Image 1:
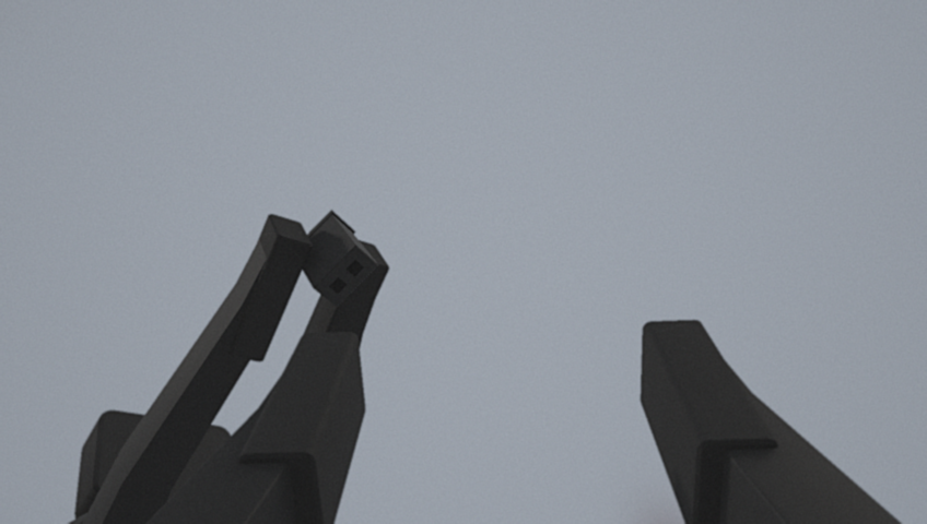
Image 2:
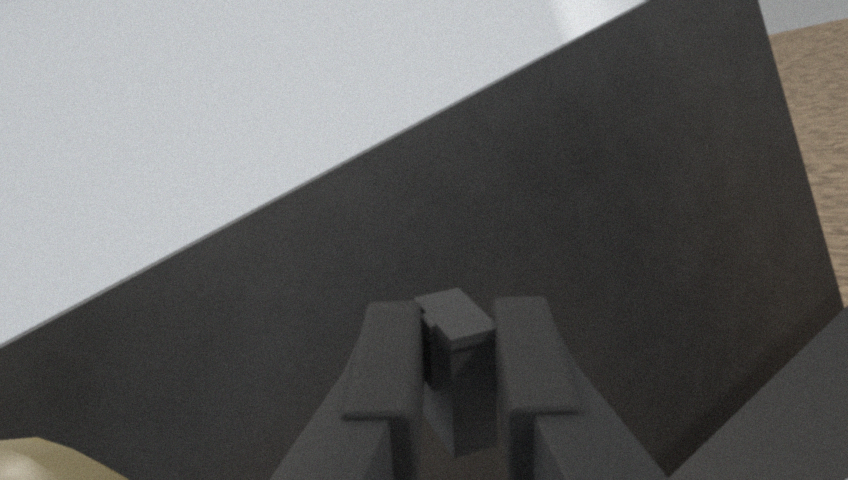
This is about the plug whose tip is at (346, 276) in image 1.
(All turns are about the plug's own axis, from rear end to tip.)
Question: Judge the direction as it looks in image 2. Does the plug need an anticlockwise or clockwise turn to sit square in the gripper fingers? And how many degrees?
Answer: 24 deg clockwise
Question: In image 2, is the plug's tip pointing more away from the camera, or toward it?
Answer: Away
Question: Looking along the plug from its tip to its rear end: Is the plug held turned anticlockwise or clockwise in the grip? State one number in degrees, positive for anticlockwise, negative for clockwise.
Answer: -24
